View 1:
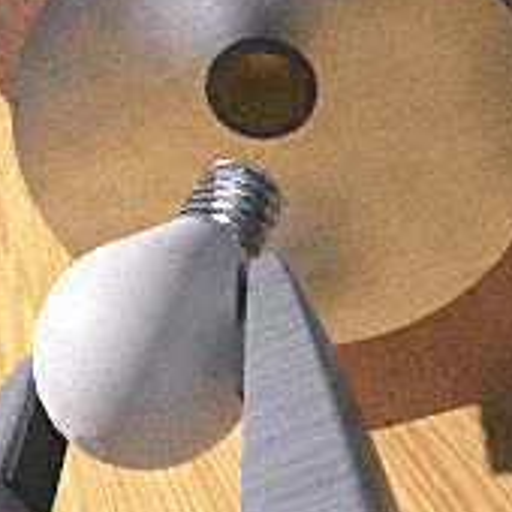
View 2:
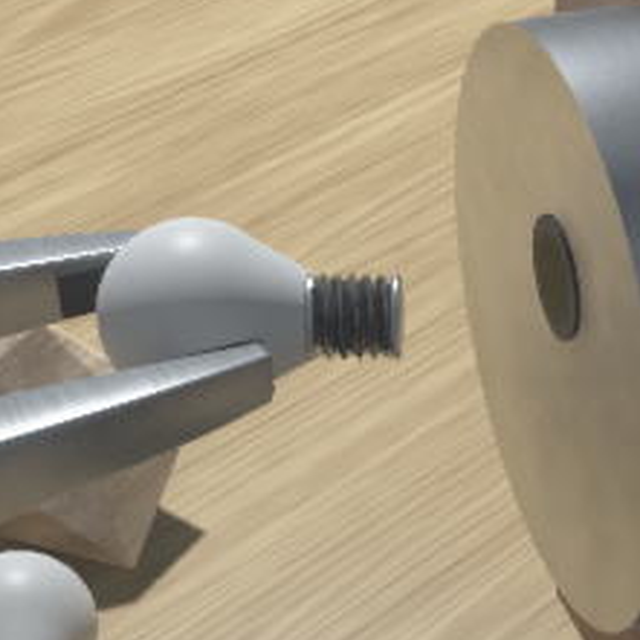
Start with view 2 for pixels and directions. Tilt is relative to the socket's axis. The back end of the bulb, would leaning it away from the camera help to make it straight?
No
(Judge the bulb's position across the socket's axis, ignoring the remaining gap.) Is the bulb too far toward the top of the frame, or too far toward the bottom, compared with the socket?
Too far toward the bottom
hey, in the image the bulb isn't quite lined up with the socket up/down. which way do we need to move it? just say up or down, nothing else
up
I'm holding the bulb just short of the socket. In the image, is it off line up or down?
down
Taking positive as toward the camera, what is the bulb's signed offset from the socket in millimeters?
-5 mm
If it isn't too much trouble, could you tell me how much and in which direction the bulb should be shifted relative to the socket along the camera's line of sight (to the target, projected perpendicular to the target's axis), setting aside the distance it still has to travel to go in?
5 mm toward the camera
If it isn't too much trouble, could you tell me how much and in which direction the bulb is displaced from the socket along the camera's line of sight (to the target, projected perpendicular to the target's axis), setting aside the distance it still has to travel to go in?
5 mm away from the camera
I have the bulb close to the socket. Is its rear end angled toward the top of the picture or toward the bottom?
Top
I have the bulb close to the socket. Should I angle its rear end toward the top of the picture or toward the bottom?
Bottom
